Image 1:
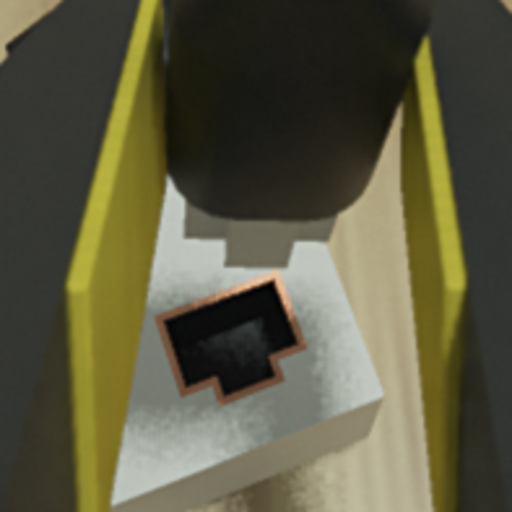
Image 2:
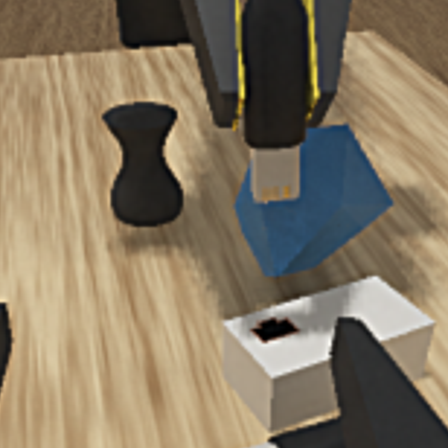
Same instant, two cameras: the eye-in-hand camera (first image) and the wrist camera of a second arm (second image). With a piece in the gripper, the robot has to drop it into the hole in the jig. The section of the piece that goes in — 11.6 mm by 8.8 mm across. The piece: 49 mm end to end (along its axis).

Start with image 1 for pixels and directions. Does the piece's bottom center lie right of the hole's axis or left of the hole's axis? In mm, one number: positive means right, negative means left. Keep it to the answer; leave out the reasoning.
+2.0
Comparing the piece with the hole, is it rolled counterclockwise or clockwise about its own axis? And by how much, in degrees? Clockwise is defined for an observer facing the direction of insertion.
21° clockwise
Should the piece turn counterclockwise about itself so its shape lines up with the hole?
yes
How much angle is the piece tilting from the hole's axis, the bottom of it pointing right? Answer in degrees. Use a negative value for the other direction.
-3
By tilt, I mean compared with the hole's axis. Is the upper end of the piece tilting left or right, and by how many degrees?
Right, 3 degrees
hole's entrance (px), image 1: [230, 332]
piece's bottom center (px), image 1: [256, 201]
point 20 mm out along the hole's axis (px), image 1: [231, 280]
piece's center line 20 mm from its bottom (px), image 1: [275, 111]
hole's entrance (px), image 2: [275, 330]
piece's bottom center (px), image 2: [275, 195]
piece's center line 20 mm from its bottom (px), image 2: [274, 119]
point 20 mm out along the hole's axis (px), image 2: [278, 273]
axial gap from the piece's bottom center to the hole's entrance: 44.1 mm
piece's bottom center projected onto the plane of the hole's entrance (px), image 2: [269, 330]
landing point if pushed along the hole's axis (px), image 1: [250, 333]
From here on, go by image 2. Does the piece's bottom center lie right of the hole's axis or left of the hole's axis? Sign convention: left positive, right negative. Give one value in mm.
+2.0
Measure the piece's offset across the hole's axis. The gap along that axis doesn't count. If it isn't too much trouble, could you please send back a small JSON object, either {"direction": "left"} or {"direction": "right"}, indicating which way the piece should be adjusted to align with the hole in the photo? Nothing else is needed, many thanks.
{"direction": "right"}
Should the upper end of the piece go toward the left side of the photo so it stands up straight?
No
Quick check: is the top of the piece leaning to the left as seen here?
Yes.
